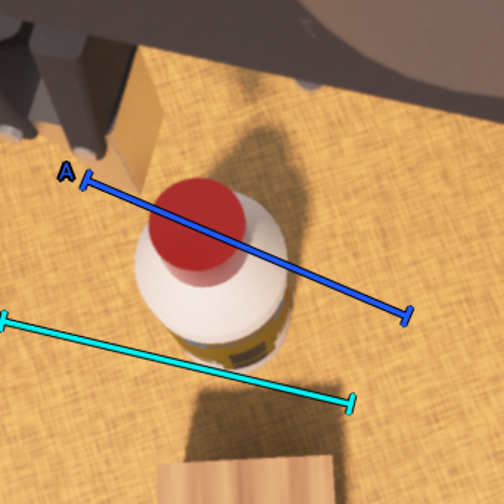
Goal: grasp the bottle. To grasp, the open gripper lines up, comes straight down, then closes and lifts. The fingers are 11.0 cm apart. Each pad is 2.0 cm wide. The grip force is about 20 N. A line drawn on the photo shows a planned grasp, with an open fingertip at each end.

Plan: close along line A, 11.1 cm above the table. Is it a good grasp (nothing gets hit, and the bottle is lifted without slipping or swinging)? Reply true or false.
true
